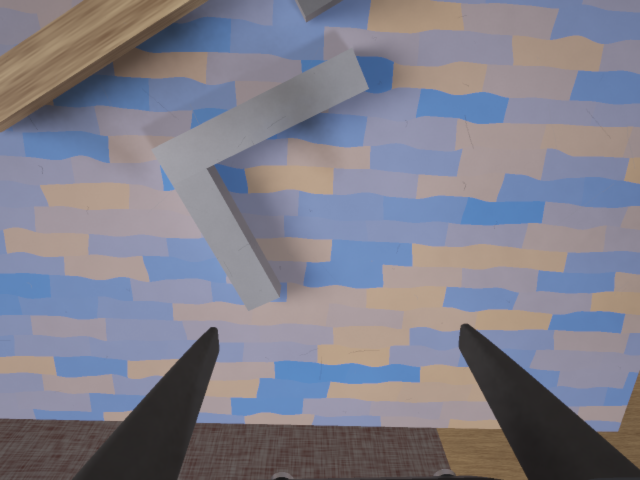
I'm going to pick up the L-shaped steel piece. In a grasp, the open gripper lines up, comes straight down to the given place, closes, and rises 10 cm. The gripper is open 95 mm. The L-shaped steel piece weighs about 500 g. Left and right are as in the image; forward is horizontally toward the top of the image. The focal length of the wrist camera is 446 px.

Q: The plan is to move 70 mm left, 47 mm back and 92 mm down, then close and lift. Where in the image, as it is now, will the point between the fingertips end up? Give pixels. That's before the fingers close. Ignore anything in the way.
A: [217, 321]

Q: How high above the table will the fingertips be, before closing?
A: 3 mm

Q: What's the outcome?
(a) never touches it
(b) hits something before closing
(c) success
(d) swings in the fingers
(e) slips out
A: a

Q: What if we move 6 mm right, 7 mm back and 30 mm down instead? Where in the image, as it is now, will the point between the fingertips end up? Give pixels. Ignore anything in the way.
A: [347, 314]

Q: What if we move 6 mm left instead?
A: [323, 337]

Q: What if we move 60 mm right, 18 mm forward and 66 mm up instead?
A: [603, 419]

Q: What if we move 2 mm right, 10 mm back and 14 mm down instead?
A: [342, 338]
